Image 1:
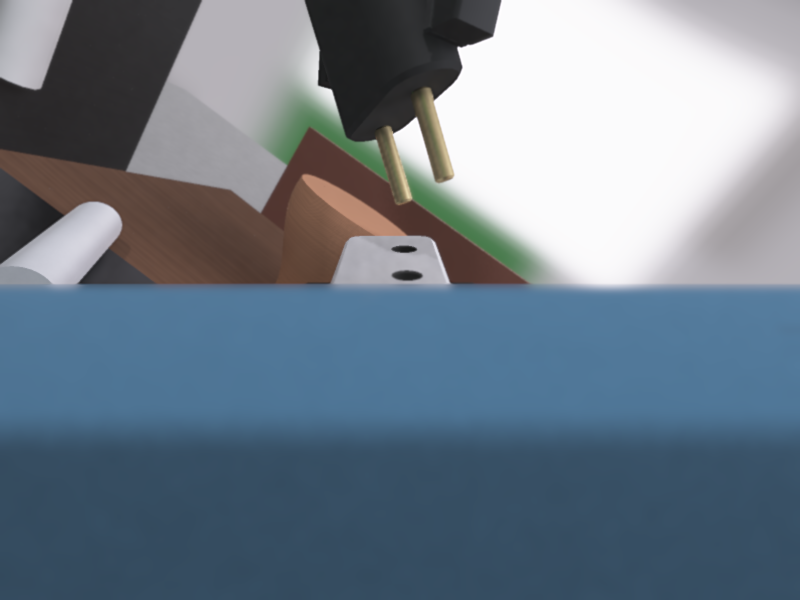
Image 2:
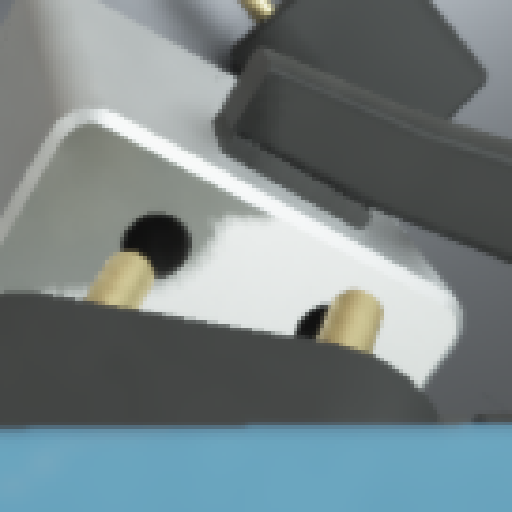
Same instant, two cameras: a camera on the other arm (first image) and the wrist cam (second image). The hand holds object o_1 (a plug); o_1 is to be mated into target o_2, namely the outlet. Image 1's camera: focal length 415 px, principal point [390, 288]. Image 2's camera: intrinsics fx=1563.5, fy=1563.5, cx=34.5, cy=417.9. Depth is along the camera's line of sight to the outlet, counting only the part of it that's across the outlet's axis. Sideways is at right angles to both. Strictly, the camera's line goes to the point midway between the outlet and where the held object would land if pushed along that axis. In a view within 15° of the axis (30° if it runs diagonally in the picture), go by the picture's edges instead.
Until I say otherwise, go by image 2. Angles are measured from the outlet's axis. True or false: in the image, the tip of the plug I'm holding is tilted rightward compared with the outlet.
True

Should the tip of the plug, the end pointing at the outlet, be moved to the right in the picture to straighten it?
No

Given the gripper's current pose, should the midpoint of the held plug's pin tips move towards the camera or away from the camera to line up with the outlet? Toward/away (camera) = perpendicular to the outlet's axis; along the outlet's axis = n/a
Away

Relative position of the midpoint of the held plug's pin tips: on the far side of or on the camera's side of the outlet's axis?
Camera's side

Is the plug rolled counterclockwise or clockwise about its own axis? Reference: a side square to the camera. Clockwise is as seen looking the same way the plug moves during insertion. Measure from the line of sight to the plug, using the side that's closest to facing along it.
Counterclockwise

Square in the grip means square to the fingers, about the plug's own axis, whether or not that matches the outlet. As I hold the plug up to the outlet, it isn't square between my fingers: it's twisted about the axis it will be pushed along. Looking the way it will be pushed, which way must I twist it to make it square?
Counterclockwise

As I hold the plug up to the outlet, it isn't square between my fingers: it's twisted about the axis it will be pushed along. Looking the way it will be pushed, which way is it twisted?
Clockwise

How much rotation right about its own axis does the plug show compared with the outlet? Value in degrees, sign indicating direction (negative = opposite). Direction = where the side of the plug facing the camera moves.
-29

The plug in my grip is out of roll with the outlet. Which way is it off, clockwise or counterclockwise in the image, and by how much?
Counterclockwise, by 29°.

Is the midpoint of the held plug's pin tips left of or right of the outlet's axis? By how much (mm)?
0 mm
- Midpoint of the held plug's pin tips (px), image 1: [423, 192]
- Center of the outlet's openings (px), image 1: [405, 261]
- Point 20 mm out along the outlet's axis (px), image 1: [406, 170]
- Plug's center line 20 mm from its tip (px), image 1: [397, 106]
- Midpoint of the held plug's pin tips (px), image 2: [242, 290]
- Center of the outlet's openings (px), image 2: [243, 291]
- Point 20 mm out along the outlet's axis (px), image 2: [288, 389]
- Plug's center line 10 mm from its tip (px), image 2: [212, 352]
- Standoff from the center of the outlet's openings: 14 mm
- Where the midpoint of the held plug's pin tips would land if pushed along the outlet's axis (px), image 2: [212, 227]
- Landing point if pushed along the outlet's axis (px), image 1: [421, 253]
